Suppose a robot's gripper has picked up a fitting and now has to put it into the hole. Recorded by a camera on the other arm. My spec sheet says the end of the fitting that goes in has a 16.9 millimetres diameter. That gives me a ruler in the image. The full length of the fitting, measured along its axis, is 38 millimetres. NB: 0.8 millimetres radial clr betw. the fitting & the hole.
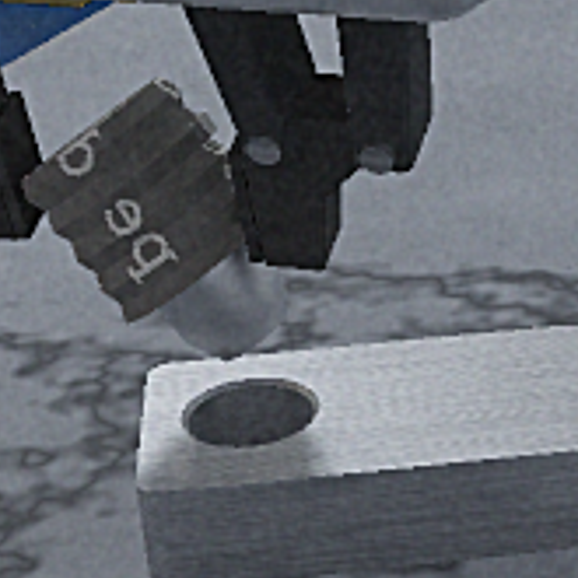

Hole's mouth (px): [250, 411]
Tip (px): [256, 336]
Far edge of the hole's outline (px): [247, 381]
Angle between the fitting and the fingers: 42 deg
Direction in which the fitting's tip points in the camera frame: [0.59, 0.79, 0.18]
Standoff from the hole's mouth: 10.8 mm
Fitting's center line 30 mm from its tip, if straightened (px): [234, 143]
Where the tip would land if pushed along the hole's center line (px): [263, 402]

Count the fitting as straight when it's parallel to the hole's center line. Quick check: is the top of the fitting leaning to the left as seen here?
Yes.

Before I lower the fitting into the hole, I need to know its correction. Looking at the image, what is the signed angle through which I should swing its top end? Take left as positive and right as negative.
-31°

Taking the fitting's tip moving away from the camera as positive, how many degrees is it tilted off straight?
-16°

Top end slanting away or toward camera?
away

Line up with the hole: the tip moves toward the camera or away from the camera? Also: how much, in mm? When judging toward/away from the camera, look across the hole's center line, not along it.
Toward, 2.2 mm

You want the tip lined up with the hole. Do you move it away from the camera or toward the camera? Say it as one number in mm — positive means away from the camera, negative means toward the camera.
-2.2
